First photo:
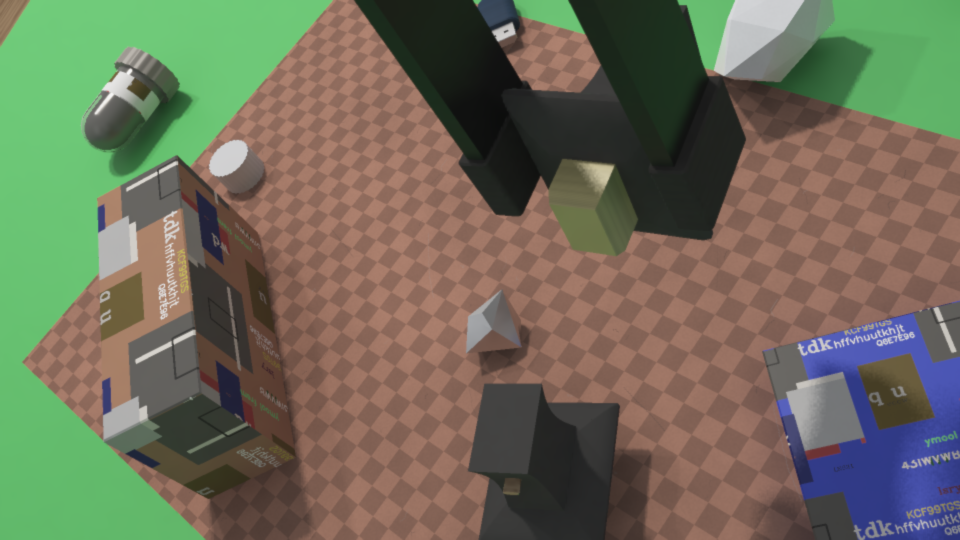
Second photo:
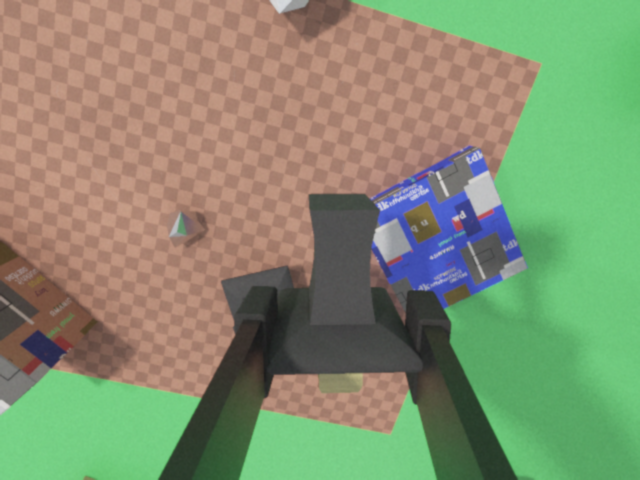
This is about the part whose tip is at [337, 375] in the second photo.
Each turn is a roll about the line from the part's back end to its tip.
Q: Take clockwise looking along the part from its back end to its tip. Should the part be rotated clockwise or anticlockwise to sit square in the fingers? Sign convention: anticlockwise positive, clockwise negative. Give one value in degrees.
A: -5.6

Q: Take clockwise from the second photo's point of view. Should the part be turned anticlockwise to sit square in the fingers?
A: No

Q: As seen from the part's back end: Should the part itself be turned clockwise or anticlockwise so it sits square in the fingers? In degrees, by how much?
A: Clockwise, 5.6 deg
